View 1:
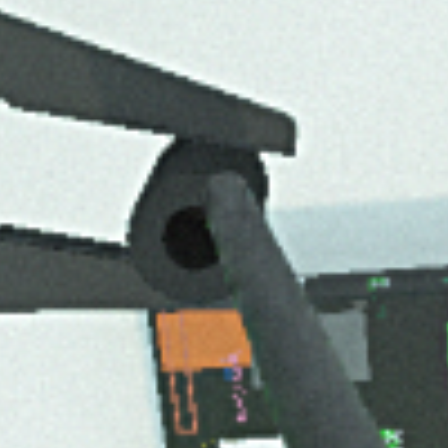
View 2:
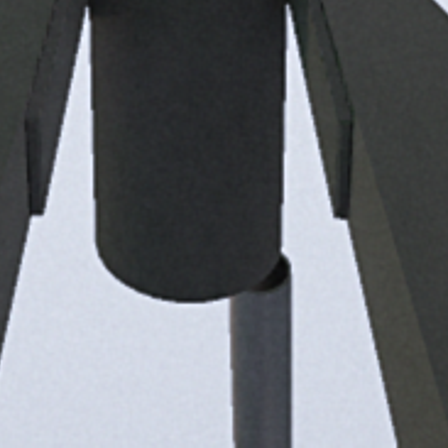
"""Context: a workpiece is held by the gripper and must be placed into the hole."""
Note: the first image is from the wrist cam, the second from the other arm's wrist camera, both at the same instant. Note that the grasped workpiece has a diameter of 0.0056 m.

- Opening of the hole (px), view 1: (195, 238)
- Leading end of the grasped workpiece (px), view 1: (225, 197)
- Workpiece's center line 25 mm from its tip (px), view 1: (242, 236)
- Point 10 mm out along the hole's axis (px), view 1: (189, 256)
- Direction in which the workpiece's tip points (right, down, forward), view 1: [-0.16, -0.21, 0.96]
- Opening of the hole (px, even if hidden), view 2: (188, 238)
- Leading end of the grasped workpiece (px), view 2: (259, 268)
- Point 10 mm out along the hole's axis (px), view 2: (188, 340)
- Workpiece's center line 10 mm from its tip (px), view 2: (261, 356)
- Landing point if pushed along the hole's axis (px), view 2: (260, 218)
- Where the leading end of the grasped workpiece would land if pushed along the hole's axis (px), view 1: (227, 189)

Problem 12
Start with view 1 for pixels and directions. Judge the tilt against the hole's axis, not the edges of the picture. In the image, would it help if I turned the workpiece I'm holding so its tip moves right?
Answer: Yes

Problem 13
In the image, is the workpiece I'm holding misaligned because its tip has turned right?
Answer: No

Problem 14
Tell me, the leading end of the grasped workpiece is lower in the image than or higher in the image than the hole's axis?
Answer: Higher

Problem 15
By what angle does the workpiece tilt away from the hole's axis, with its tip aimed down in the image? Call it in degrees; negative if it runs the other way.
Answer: 1

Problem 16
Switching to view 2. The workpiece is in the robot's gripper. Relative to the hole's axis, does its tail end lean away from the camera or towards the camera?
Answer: Away

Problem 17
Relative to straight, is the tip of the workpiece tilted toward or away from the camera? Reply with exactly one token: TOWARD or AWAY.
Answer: TOWARD
